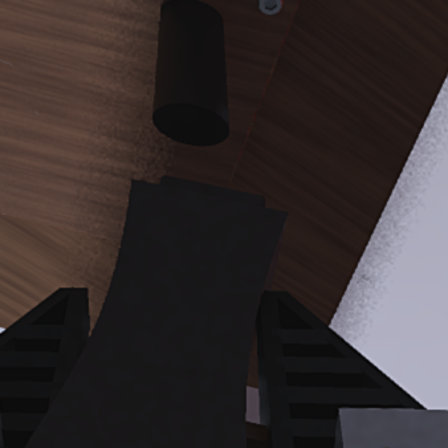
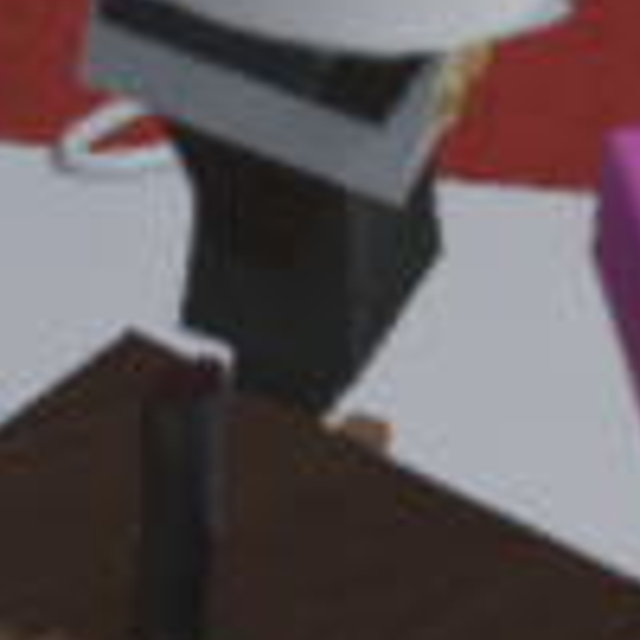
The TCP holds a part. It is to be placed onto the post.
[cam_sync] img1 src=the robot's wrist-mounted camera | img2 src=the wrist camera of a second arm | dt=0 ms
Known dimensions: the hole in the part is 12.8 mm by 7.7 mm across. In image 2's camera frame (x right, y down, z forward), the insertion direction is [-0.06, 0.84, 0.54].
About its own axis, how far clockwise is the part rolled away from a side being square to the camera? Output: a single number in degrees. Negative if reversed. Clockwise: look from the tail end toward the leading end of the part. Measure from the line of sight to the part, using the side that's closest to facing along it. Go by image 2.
25
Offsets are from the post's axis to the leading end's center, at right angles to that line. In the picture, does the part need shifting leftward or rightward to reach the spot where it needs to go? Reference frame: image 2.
It needs shifting leftward.
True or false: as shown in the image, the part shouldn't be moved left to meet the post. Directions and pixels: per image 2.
False
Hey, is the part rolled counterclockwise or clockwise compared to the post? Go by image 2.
counterclockwise
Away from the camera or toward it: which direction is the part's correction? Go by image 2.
Away from the camera.
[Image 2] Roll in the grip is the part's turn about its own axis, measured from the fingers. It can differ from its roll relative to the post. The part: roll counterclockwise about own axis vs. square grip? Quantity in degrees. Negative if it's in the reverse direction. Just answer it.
-8
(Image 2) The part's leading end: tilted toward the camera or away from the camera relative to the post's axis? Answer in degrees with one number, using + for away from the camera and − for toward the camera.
8
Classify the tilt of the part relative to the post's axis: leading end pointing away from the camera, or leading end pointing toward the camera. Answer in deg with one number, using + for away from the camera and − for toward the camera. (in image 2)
8
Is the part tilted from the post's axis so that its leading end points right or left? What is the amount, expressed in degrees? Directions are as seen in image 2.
right, 4°
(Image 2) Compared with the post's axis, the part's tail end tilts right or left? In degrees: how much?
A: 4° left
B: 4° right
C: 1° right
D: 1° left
A
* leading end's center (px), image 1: (208, 214)
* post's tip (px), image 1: (191, 124)
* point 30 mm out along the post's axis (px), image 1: (190, 239)
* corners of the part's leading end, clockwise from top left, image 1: (161, 173), (267, 195), (254, 255), (152, 233)
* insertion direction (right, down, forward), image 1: [0.03, -0.48, 0.88]
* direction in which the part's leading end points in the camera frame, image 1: [0.18, -0.44, 0.88]
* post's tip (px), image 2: (186, 382)
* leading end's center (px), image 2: (312, 356)
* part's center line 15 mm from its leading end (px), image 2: (313, 252)
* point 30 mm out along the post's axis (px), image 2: (202, 148)
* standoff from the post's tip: 6 mm
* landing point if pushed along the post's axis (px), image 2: (307, 398)
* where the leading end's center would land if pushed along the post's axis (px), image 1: (208, 194)
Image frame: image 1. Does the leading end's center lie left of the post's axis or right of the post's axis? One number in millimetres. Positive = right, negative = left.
3
